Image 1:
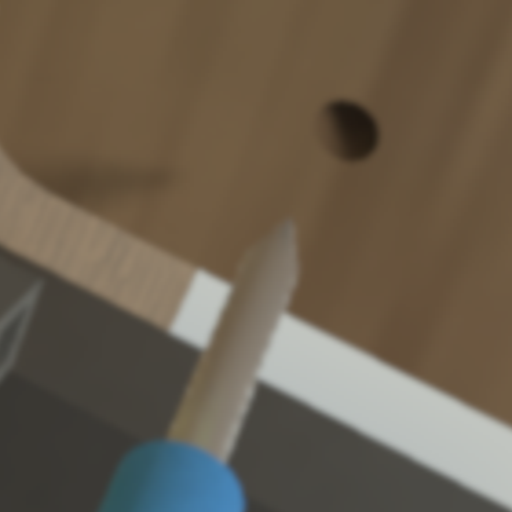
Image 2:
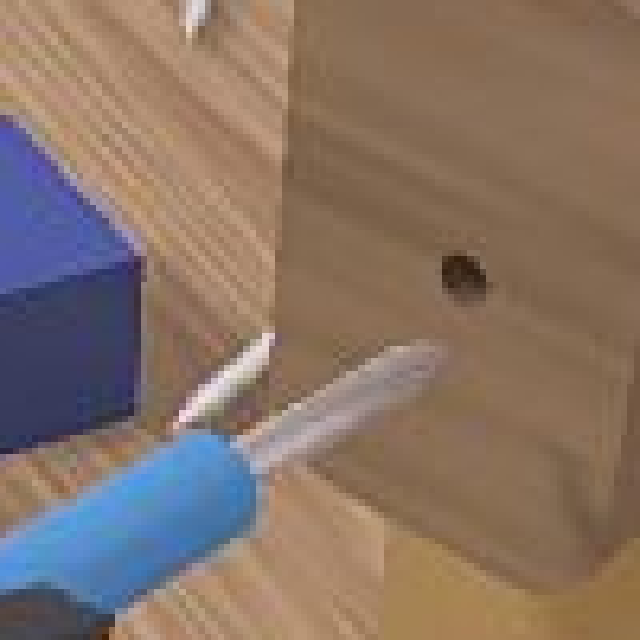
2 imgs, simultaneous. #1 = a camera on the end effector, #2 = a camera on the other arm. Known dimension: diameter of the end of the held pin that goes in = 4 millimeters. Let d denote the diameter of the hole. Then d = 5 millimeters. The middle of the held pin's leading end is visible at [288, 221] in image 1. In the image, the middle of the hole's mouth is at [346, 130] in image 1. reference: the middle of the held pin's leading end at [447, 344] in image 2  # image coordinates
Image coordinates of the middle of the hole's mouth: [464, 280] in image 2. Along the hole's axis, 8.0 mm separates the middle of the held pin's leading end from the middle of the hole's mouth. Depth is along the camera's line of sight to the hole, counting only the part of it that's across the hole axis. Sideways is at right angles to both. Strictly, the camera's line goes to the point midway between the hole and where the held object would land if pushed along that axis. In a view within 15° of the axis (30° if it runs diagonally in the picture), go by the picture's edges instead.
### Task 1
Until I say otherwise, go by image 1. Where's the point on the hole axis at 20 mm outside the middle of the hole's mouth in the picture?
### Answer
[251, 252]
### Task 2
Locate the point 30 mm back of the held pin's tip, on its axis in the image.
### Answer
[185, 478]
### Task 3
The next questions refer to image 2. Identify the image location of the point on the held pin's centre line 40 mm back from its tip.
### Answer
[137, 530]
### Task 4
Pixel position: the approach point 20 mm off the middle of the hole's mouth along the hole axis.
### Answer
[313, 385]
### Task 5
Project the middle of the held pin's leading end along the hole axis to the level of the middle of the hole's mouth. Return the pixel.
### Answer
[504, 303]
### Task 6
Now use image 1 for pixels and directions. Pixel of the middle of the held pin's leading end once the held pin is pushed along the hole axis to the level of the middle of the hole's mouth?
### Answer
[325, 174]
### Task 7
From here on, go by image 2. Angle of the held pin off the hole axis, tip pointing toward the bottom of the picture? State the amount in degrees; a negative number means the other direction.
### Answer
2.9
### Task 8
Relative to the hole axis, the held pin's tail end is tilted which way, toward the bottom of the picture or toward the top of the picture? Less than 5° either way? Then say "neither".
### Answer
neither
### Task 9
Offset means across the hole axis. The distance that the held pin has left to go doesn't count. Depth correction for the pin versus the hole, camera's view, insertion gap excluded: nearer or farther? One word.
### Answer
farther
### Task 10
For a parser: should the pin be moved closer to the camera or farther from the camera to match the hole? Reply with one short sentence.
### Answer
It should be moved farther from the camera.
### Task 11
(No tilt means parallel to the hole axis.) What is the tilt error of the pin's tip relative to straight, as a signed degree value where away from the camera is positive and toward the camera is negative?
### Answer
+8.6°
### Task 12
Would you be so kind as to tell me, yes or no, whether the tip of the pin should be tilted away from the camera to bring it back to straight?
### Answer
No
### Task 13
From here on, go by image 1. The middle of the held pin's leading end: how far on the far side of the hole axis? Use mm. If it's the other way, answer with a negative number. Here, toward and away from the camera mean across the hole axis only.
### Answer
4.1
